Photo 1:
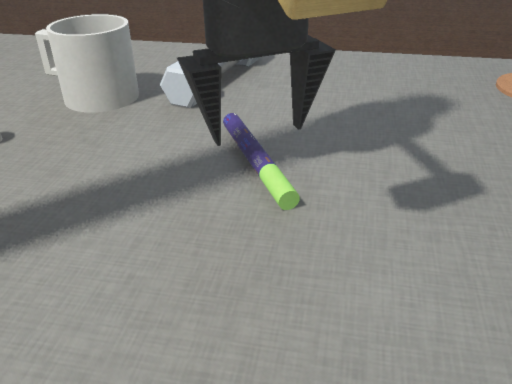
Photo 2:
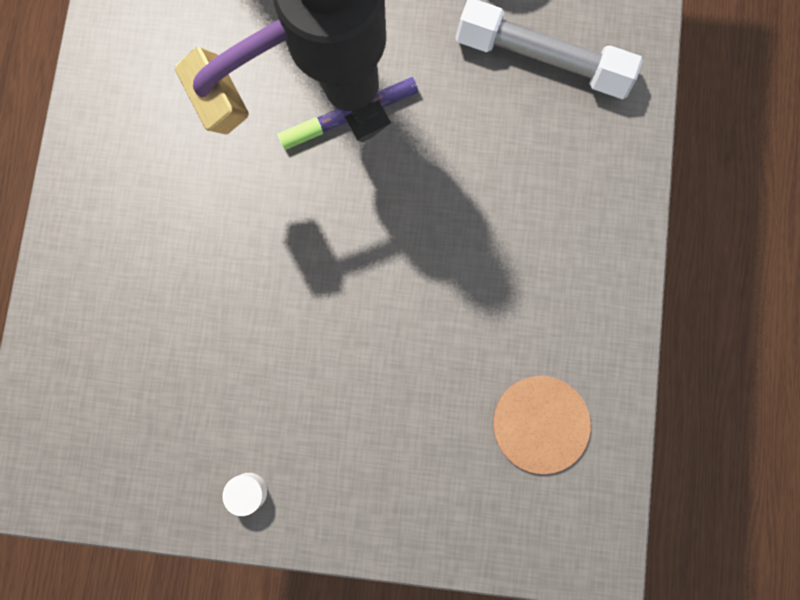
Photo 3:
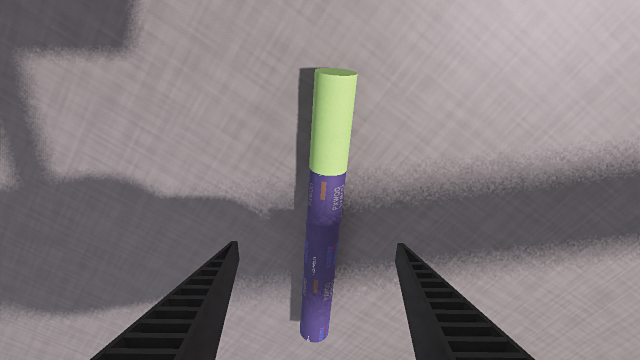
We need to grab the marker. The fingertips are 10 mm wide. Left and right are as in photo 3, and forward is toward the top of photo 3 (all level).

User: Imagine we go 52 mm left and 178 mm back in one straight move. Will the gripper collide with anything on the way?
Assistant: Yes.
